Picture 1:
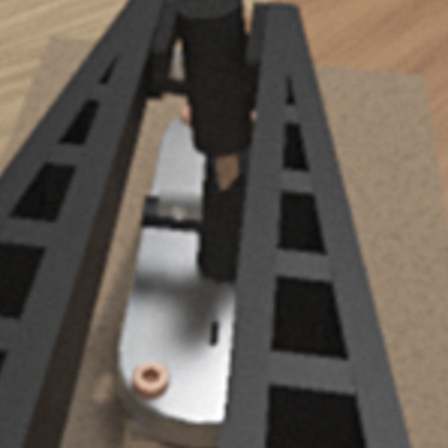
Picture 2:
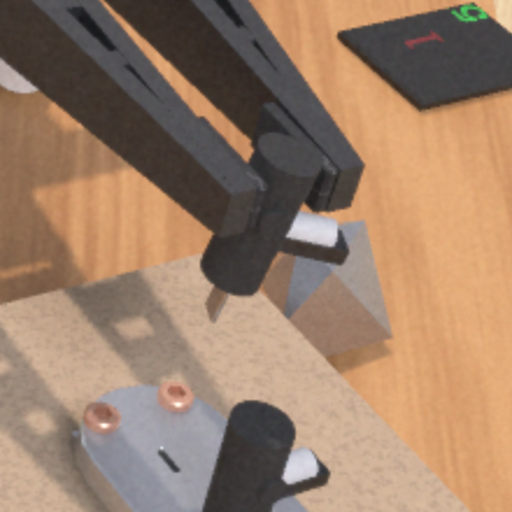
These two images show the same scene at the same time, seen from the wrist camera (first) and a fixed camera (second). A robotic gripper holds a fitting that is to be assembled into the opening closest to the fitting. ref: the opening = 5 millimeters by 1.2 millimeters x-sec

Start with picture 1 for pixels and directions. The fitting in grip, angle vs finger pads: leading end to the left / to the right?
Right

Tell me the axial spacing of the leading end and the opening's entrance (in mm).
27.7 mm

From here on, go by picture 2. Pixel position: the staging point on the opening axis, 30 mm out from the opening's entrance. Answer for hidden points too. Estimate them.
(213, 300)

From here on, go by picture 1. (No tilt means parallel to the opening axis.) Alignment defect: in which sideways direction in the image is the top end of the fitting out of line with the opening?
Left

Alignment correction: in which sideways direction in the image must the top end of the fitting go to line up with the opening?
Right

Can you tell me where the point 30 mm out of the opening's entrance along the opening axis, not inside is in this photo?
(231, 167)

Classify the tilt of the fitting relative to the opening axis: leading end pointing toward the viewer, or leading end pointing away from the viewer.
Toward

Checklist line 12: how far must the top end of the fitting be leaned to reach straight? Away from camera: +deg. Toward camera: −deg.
-3°

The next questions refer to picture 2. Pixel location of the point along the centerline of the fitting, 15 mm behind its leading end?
(252, 228)

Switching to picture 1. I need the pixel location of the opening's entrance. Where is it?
(214, 333)

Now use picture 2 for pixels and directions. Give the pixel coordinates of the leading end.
(210, 312)

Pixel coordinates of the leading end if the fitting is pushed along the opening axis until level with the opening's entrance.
(169, 459)

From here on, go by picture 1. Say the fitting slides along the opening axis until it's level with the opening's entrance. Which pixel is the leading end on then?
(213, 334)

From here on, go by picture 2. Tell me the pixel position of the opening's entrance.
(168, 460)

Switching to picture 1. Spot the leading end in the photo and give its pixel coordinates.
(228, 181)

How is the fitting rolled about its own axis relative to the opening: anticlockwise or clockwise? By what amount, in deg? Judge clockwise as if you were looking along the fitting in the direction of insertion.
Clockwise, 24 degrees

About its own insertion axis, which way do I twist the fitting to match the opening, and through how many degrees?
Counterclockwise, through 24 degrees.

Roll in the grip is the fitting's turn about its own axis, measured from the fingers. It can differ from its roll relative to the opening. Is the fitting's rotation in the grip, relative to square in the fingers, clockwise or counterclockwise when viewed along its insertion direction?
Clockwise

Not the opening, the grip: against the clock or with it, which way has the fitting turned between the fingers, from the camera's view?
with

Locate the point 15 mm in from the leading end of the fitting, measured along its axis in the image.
(218, 85)

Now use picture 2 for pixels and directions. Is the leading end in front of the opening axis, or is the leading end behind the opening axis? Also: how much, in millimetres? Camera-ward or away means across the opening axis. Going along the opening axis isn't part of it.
Behind, 0.2 mm
